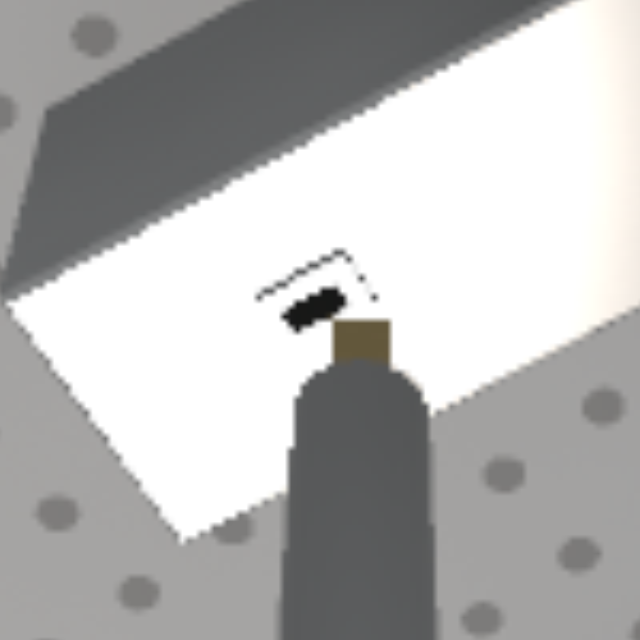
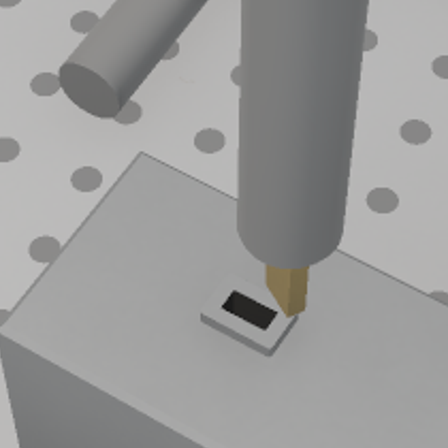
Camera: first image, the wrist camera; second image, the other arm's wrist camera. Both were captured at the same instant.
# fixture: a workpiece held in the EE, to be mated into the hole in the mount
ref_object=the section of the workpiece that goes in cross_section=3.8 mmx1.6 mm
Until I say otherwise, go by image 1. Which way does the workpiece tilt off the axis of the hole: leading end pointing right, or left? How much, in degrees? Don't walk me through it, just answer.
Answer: right, 1°
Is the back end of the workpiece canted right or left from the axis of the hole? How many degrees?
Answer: left, 1°
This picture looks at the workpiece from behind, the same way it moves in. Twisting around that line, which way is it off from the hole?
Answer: Clockwise.
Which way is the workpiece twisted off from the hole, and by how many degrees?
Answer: Clockwise, 31°
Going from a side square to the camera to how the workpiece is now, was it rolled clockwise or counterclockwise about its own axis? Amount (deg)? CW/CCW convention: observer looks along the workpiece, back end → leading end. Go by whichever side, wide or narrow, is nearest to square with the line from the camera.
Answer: Can't tell exactly from this view: probably between 6° clockwise and 23° counterclockwise. A closer look or another angle would help.
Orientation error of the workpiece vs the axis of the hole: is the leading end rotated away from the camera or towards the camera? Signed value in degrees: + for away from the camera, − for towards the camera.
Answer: 1
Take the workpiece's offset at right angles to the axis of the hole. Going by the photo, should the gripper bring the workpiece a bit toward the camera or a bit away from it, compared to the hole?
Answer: A bit away from the camera, 1.5 mm.
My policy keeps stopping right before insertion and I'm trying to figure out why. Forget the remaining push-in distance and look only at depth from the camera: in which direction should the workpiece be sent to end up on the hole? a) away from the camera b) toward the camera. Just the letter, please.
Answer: a
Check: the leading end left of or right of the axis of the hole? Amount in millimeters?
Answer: right, 2.9 mm
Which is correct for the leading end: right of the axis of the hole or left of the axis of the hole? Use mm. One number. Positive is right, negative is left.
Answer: 2.9
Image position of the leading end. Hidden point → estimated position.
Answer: (361, 328)
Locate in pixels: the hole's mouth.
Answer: (315, 309)
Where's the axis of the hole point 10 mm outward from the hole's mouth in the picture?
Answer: (315, 401)
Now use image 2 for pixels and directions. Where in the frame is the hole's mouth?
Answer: (249, 310)
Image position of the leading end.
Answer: (285, 297)
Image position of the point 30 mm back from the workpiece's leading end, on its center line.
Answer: (302, 32)
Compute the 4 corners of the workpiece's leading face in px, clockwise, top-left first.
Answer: (265, 284), (282, 277), (305, 311), (287, 319)
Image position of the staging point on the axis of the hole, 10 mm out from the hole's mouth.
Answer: (251, 240)
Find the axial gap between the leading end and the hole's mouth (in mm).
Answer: 4.7 mm
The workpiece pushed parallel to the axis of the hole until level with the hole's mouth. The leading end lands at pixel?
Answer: (282, 328)
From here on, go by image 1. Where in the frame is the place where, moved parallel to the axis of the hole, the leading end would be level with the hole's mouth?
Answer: (360, 286)
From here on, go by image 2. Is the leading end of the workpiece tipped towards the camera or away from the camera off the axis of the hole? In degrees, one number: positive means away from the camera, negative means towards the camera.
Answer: -2
